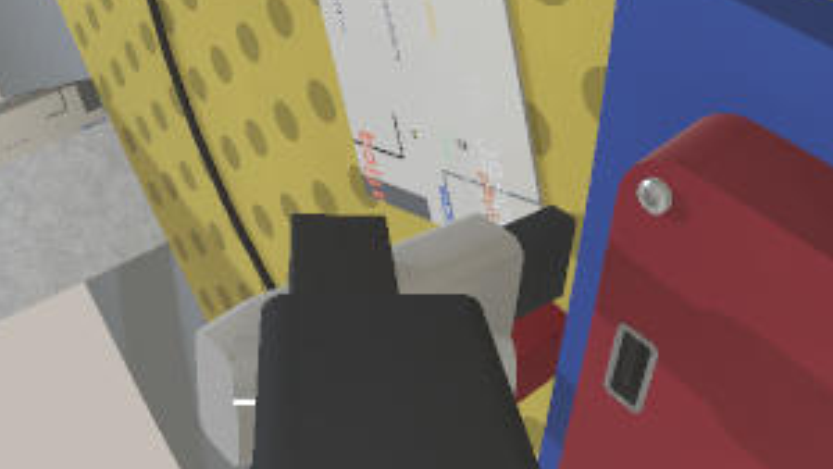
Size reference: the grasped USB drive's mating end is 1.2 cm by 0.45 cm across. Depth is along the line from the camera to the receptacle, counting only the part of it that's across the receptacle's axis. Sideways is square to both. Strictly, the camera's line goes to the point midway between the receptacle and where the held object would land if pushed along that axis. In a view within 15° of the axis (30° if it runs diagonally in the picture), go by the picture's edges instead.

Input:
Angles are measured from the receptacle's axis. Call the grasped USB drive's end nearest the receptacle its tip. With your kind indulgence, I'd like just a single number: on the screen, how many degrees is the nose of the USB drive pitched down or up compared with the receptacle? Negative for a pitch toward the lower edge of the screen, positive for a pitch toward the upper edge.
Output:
-6°
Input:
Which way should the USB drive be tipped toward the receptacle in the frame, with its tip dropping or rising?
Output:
rising
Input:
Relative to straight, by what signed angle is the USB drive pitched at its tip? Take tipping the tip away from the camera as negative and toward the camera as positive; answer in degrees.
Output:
-8°
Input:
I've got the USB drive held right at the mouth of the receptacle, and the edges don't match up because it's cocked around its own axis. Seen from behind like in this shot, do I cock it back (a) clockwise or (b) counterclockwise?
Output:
a
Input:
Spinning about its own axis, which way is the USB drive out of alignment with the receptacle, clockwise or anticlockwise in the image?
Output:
It's out anticlockwise.
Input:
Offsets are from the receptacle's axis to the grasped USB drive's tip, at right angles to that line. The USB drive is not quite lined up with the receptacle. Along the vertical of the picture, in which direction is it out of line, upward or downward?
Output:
Upward
